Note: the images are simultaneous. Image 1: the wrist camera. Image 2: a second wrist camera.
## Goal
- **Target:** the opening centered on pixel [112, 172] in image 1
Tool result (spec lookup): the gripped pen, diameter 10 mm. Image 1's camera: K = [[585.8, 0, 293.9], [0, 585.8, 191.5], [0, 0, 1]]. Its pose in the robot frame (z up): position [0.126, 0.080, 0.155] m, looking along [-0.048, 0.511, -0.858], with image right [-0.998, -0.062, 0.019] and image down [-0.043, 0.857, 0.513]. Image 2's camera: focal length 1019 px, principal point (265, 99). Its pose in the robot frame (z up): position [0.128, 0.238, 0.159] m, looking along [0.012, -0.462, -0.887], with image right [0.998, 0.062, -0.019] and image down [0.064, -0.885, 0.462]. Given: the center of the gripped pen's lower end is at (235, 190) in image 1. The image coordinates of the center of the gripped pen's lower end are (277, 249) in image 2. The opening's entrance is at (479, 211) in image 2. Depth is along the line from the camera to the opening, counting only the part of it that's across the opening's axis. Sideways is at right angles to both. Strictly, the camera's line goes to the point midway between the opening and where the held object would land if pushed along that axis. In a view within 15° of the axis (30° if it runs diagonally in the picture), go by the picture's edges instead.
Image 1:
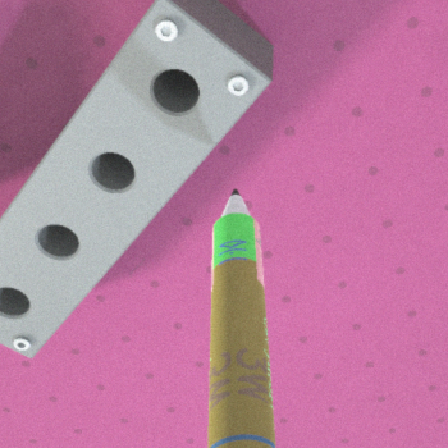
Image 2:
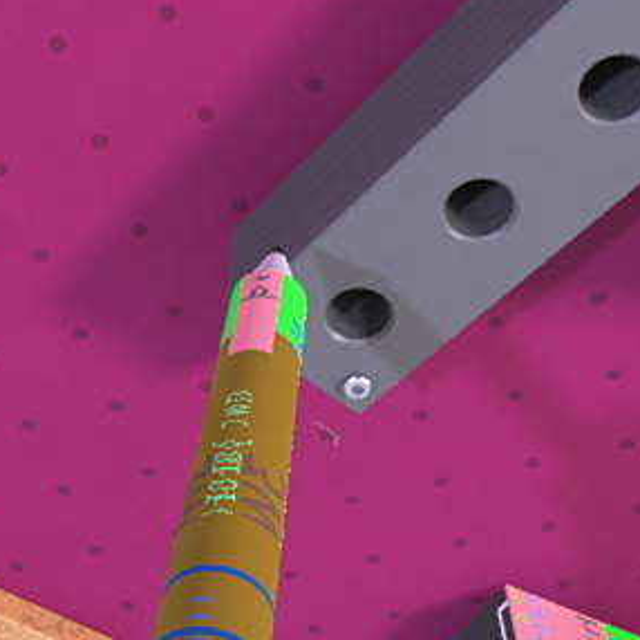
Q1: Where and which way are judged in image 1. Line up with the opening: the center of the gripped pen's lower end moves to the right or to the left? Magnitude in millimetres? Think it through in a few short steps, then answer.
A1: Leading end at (235, 190), opening at (112, 172)
Gap along the axis ≈ 9.9 mm
Pushed straight in, it lands at (238, 169)
Its miss has a component of 118.6 px to the right
Scale that way ≈ 4.12 px/mm
Offset = 118.6 / 4.12 = 28.8 mm
Final answer: left, 28.8 mm
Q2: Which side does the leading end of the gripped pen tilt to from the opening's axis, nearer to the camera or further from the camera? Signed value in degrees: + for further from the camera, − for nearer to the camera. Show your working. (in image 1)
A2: Leading end at (235, 190)
50 mm back along its center line: (240, 372)
If it were straight, that would be at (214, 349)
The difference has a component of 18.0 px further from the camera
At about 4.51 px/mm, that's 18.0 / 4.51 = 4.0 mm
Its rear end leans asin(4.0 / 50) = 5° that way, so its leading end points nearer to the camera
Final answer: -5
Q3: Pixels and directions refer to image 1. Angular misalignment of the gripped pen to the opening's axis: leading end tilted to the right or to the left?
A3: left
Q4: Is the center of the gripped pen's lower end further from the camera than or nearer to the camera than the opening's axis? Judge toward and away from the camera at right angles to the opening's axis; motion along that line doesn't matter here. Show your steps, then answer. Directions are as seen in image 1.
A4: Image 1: leading end at (235, 190), opening at (112, 172)
Image 2: leading end at (277, 249), opening at (479, 211)
Let g be the gap along the axis, d the offset away from image 1's camera, and s the offset to the right in image 1
s ≈ 28.8 mm
In image 1 it looks -8.5 mm out along the axis: 0.54 g + 0.83 d - 0.15 s = -8.5
In image 2 it looks -2.2 mm out along the axis: 0.58 g - 0.62 d - 0.53 s = -2.2
Solving: g = 10.1 mm, d = -11.6 mm
Final answer: nearer
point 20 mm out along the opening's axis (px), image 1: (90, 217)
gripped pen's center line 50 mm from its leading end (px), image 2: (236, 494)
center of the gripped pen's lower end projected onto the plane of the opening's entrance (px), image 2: (278, 211)
